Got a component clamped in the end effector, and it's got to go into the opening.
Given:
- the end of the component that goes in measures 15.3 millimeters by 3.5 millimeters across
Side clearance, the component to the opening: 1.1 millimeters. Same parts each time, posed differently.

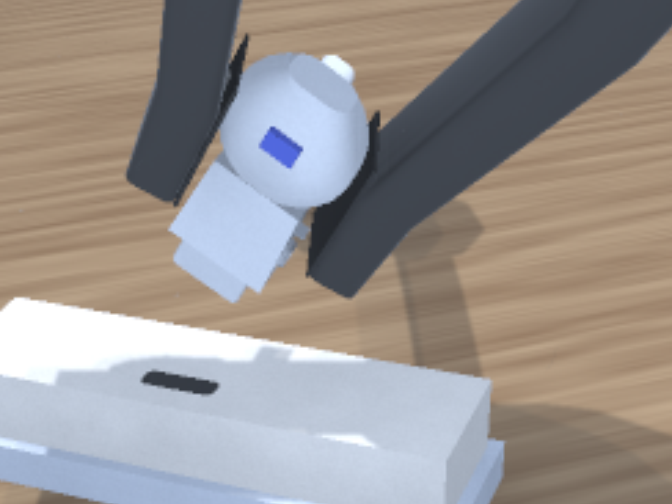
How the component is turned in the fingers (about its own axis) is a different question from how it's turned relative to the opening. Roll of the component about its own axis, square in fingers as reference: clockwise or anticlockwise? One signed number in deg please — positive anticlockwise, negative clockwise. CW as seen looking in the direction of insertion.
-13
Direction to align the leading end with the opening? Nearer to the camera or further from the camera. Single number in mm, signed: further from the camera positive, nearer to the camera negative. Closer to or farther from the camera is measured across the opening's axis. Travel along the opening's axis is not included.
3.7
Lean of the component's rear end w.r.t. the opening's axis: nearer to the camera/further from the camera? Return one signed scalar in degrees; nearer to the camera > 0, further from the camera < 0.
17
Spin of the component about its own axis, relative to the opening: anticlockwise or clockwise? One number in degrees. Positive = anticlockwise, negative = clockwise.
5

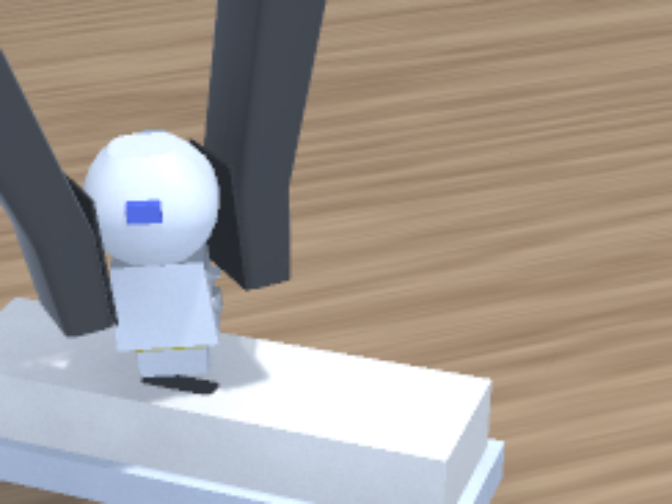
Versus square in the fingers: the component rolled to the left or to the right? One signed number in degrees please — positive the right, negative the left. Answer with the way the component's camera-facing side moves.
-23
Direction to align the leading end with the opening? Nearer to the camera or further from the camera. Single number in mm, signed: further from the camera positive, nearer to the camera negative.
-0.3
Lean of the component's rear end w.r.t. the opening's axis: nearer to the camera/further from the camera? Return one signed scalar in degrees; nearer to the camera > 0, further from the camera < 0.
-1
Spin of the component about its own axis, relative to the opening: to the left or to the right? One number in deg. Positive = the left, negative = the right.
-23

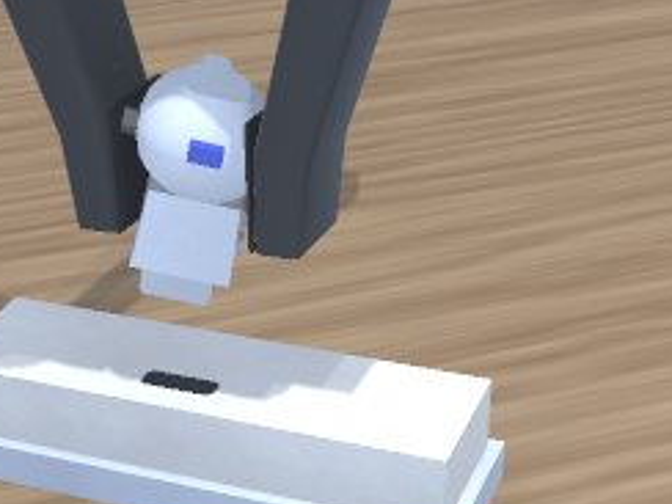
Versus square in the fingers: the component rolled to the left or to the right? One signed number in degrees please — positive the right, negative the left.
21
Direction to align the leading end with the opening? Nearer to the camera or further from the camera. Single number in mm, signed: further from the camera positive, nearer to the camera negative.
-13.5
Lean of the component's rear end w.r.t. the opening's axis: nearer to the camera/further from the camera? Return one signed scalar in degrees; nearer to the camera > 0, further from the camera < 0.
9
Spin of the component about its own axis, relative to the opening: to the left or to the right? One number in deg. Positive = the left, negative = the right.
-22

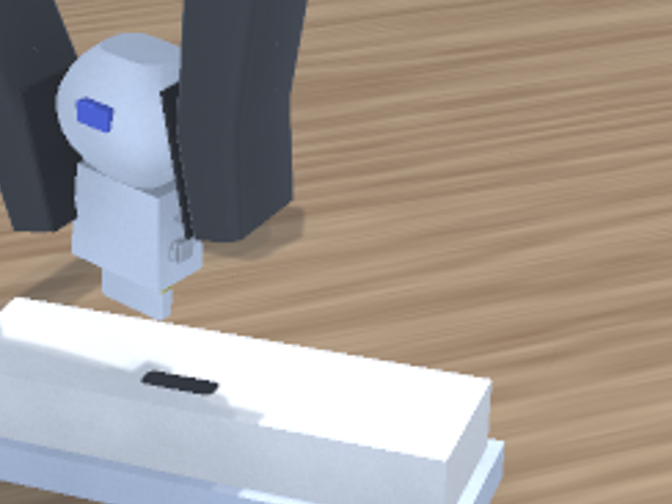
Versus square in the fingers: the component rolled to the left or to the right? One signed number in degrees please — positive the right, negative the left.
-8
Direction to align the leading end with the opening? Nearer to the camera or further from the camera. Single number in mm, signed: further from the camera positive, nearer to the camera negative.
12.4
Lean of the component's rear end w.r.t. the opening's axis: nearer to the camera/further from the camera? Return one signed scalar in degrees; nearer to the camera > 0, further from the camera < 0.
3
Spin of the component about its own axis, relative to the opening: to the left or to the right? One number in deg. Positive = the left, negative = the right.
12

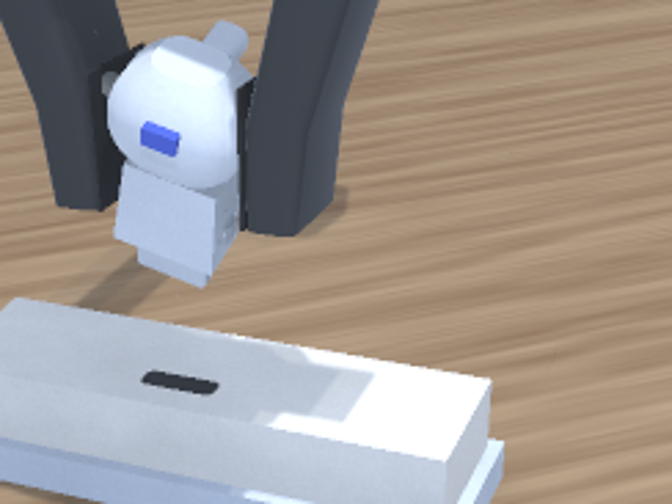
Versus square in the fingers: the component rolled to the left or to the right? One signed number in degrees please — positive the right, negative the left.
-2
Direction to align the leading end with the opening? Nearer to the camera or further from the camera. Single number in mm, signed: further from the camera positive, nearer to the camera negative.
-2.3
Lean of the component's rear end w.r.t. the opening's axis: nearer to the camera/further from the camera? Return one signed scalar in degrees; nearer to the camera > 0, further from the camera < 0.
18
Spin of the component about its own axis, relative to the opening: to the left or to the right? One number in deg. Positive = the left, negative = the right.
-2

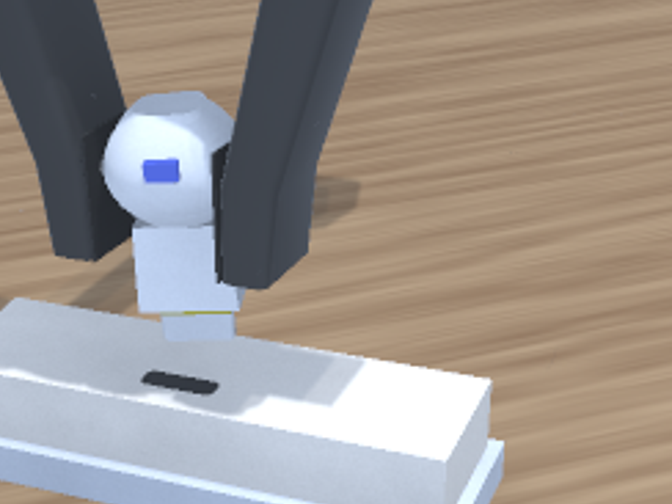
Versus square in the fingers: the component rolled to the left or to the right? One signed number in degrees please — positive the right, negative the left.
16
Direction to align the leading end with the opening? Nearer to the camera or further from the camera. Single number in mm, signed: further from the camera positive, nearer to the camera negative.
-2.9
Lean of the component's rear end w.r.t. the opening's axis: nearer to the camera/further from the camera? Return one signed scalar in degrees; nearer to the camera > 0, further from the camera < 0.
-1
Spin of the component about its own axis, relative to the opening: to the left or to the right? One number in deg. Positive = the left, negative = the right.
-15

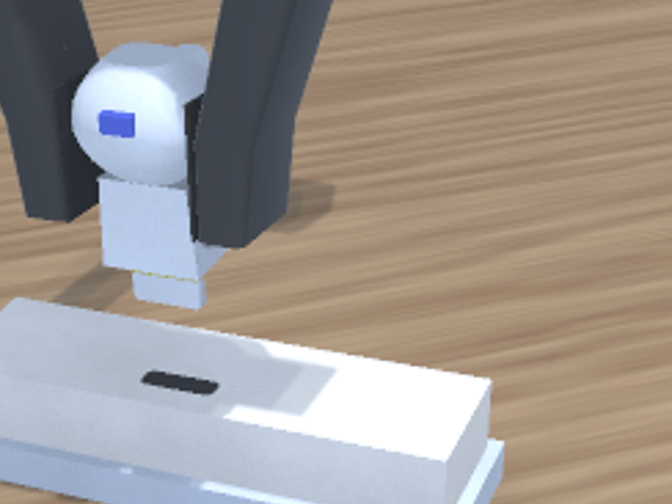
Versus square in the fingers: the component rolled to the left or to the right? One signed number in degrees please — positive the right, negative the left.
0
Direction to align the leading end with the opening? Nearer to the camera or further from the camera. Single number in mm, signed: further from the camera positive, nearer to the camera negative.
0.0
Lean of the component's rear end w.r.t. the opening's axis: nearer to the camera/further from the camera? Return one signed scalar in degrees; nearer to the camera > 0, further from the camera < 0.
0
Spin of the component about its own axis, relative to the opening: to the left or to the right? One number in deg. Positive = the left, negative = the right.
0
